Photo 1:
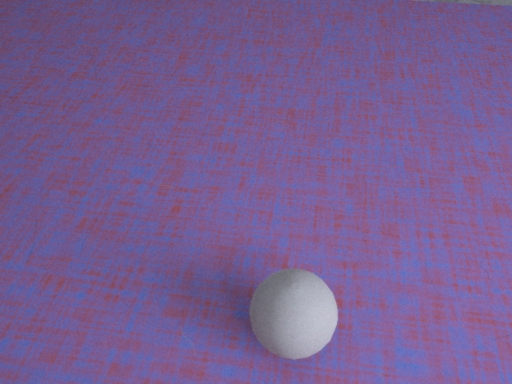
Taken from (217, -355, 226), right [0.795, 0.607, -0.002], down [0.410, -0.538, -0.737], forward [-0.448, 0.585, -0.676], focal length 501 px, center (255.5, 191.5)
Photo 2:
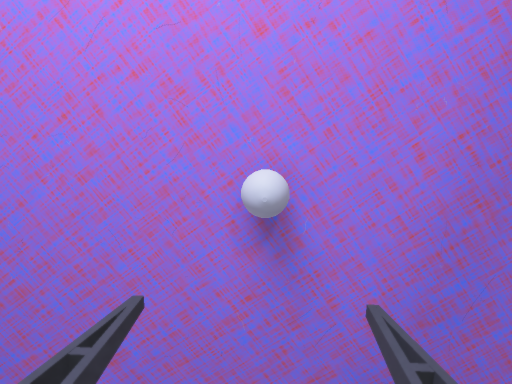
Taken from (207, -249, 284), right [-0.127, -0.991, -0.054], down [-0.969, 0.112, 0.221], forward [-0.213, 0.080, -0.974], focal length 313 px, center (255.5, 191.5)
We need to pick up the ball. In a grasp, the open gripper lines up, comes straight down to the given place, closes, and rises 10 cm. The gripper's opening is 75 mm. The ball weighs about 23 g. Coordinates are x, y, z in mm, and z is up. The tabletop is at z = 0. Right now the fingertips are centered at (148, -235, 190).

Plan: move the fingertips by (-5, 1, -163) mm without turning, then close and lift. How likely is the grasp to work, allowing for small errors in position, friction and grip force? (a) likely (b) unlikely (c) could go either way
c

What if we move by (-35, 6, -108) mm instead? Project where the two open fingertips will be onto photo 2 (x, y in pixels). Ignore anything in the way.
(208, 260) and (315, 263)

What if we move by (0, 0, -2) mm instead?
(146, 298) and (364, 307)
